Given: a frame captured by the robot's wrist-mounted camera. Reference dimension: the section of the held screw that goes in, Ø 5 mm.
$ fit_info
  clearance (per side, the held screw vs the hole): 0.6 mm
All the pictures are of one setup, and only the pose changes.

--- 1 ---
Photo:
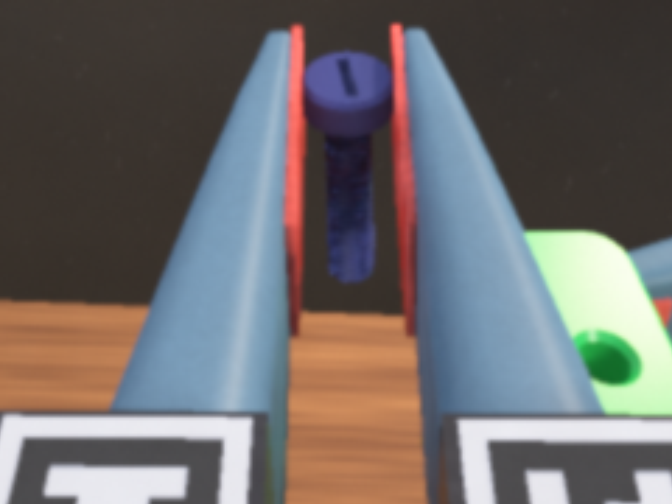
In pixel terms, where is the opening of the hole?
(606, 357)
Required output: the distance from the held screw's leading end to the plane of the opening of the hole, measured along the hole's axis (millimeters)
9.2 mm

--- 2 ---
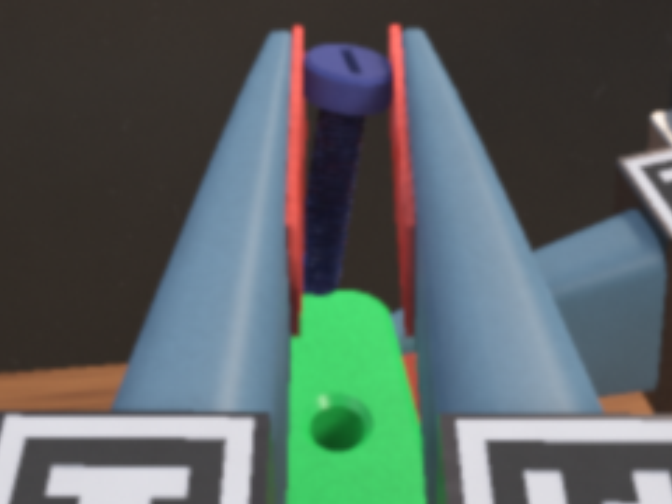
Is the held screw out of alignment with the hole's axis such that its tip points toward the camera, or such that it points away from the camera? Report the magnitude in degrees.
toward, 14°
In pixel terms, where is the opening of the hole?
(337, 422)
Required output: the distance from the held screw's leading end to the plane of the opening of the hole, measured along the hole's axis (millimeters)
21.0 mm
